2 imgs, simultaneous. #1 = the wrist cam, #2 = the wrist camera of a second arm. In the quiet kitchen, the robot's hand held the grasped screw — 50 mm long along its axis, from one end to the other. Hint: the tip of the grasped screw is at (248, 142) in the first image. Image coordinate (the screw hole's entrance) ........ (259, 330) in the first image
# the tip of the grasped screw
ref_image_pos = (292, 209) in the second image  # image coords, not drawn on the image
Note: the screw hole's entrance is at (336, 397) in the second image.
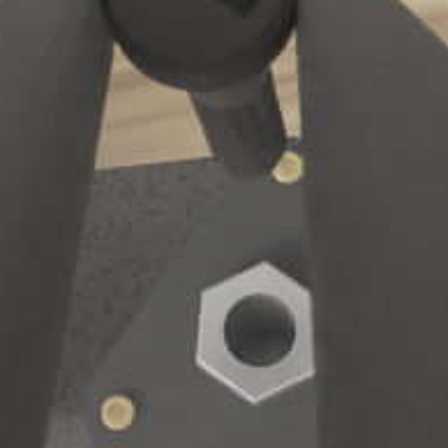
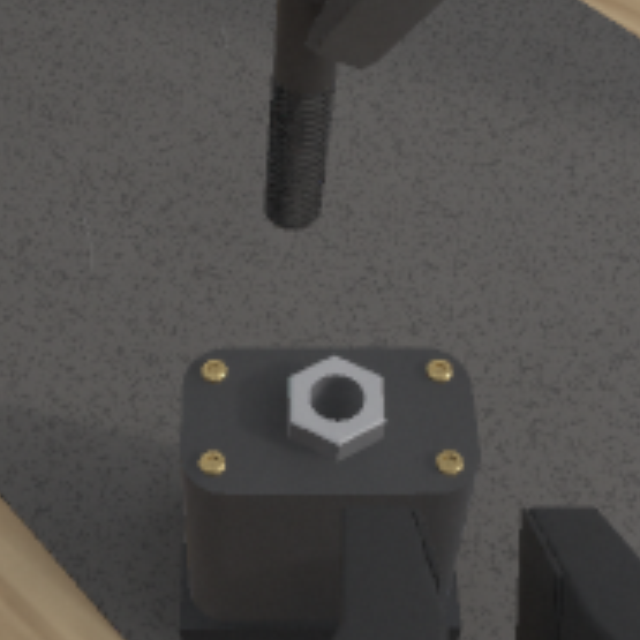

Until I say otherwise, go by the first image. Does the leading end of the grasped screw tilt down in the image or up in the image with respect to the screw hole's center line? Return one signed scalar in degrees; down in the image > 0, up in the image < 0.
-0.3
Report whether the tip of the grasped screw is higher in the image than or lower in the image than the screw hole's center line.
Higher
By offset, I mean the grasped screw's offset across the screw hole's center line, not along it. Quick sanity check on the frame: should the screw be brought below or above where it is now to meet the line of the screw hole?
Below
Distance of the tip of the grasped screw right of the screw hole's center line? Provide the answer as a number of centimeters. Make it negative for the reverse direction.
0.04
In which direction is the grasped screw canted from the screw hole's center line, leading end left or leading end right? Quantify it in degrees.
Right, 2.7 deg
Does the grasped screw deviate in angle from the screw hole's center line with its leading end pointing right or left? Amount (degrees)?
Right, 2.7 deg
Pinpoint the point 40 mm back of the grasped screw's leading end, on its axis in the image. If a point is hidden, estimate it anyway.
(209, 16)
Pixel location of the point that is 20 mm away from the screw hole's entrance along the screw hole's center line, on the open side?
(255, 304)
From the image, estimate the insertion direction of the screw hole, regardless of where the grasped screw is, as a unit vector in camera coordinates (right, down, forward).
[0.04, 0.37, 0.93]
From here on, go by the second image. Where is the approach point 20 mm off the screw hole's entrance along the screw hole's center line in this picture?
(342, 326)
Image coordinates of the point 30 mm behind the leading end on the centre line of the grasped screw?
(306, 50)
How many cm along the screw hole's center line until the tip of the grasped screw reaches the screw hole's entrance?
5.42 cm
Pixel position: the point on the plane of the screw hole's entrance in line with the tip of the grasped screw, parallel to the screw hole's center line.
(284, 426)
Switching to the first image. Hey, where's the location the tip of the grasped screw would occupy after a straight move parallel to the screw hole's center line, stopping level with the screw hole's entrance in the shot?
(262, 248)
